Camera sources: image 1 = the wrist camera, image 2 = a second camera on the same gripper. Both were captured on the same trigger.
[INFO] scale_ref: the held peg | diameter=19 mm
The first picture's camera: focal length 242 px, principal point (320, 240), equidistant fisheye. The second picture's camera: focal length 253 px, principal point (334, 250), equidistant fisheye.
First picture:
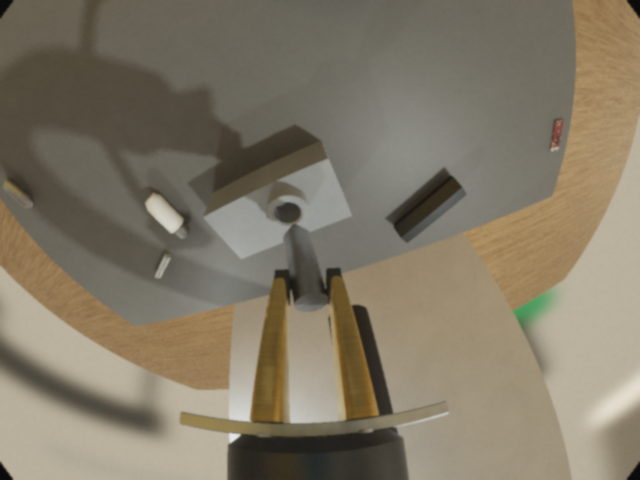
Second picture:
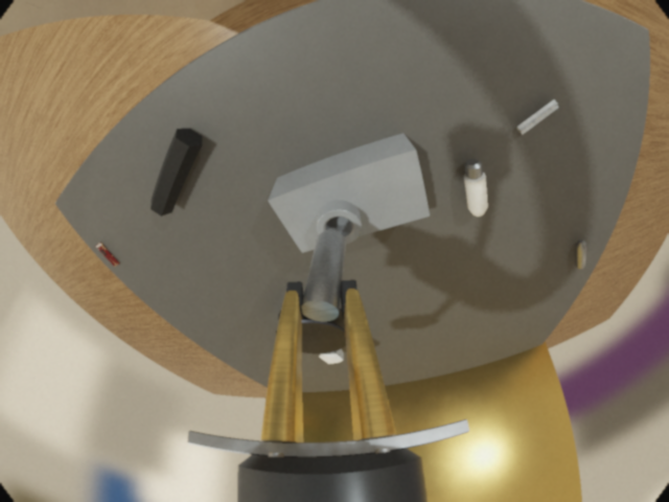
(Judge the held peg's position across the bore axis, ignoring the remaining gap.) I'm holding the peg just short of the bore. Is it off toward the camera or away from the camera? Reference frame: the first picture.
It's off away from the camera.

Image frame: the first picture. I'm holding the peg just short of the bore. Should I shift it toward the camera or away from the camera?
I should shift it toward the camera.

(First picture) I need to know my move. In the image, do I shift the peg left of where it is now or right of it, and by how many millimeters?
Left of it, 4.3 mm

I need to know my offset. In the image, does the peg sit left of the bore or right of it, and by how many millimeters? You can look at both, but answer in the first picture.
Right of it, 4.3 mm

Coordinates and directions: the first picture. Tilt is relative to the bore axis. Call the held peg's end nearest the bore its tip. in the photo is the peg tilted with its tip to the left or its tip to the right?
left

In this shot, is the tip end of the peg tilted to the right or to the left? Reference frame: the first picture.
It's tilted to the left.

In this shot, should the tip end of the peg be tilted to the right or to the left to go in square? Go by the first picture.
It should be tilted to the right.
